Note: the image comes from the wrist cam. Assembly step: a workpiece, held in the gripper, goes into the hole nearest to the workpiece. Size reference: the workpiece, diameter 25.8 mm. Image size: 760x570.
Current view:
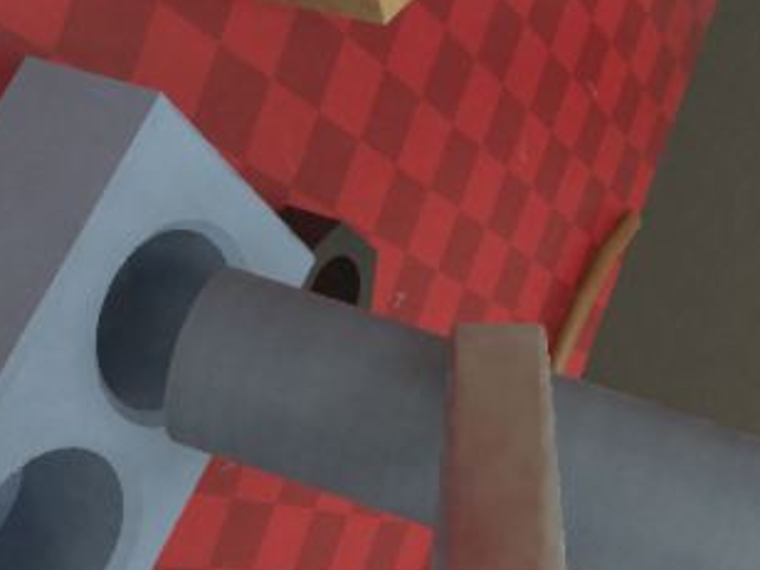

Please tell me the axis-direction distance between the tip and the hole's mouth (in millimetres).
9.3 mm
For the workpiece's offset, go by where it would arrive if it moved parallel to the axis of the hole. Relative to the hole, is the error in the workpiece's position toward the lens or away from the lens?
Toward the lens
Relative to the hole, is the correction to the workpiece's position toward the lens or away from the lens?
Away from the lens
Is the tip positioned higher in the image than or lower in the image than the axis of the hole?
lower
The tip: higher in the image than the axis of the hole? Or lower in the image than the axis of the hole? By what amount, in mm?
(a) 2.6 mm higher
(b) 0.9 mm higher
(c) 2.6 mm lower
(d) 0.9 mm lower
c
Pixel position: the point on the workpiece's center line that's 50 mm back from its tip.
[547, 468]
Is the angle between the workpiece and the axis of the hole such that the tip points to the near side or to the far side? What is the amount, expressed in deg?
near side, 21°
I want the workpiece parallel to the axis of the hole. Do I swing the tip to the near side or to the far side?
far side
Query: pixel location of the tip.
[206, 355]
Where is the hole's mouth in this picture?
[178, 325]
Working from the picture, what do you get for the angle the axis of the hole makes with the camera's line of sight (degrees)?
49°
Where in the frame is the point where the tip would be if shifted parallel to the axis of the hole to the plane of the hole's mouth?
[157, 336]
